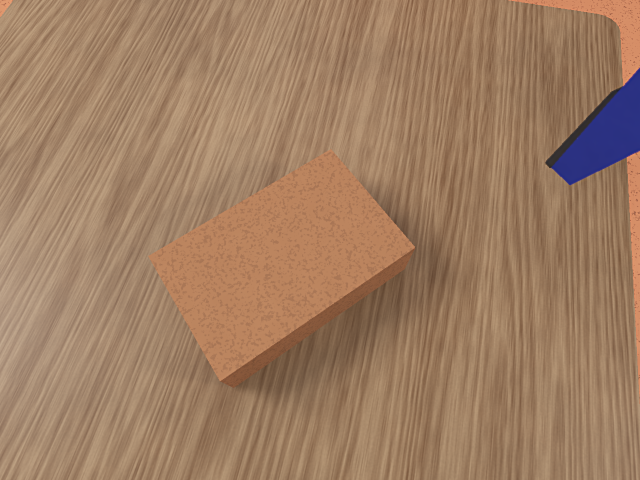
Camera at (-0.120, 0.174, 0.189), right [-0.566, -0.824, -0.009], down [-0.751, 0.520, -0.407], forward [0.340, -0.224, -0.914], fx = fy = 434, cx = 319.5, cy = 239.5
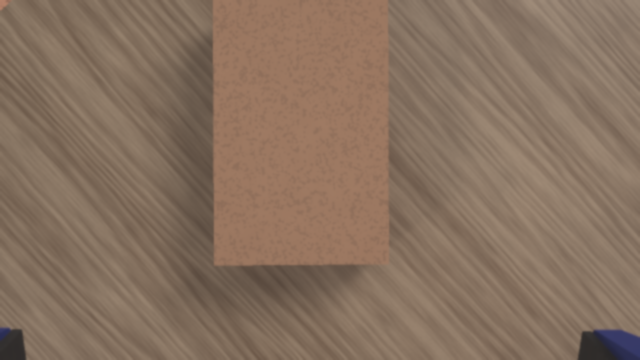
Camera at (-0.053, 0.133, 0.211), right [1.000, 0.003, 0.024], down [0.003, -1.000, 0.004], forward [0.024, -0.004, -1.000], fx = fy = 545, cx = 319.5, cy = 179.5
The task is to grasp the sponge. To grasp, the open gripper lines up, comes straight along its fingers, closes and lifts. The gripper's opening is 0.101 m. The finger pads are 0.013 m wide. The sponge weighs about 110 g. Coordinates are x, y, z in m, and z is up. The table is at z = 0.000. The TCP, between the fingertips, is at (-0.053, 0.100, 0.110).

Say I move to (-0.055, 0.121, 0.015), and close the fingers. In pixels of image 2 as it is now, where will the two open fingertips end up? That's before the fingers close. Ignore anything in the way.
(159, 211) and (441, 213)

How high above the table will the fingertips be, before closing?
0.015 m

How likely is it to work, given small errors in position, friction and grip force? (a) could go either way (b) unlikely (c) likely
c
